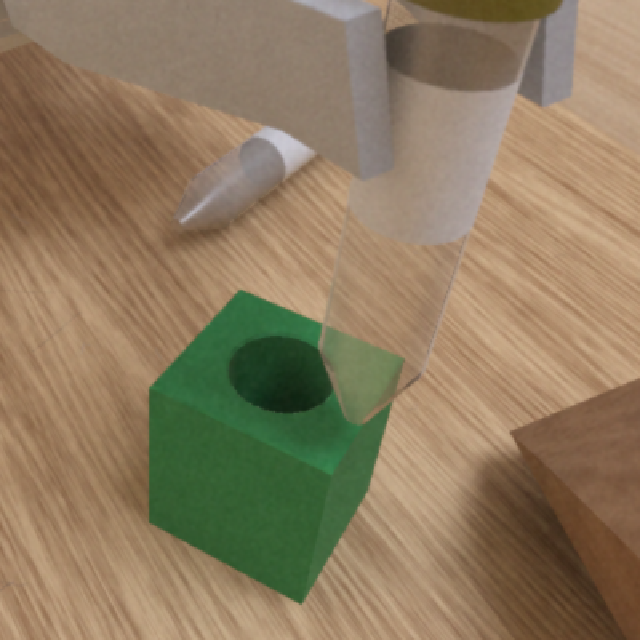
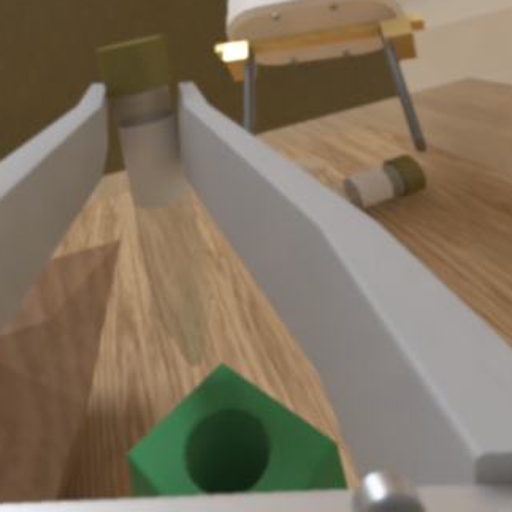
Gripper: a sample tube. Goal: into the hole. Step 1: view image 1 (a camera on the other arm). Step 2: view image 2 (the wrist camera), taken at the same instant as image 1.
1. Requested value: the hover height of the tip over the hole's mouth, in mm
6.1 mm
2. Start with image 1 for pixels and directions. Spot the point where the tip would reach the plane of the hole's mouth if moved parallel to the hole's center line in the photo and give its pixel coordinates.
[351, 436]
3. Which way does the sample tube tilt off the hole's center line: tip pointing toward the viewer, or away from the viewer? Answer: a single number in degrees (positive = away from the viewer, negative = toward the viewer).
1
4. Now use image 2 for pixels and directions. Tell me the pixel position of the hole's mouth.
[226, 446]
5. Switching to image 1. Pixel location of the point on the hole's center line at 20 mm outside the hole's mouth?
[293, 294]
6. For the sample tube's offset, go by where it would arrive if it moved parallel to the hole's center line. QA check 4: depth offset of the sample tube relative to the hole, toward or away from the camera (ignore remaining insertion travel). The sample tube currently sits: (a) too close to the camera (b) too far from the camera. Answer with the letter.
a
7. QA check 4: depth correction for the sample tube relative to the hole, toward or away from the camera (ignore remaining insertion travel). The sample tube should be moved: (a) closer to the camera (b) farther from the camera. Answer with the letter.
b
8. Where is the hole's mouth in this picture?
[282, 370]
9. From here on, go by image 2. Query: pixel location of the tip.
[195, 360]
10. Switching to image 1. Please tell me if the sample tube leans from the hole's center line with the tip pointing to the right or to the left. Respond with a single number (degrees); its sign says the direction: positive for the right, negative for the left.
-1
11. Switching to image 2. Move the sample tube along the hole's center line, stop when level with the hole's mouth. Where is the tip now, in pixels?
[200, 383]
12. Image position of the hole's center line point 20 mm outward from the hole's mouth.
[207, 357]
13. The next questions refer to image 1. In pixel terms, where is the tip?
[356, 414]
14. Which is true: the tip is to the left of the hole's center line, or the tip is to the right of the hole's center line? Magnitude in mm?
right, 15.3 mm
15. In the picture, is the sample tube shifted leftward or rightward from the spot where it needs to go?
It's shifted rightward.
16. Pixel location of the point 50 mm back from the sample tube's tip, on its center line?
[416, 184]
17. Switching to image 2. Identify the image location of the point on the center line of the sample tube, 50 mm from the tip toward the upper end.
[158, 182]
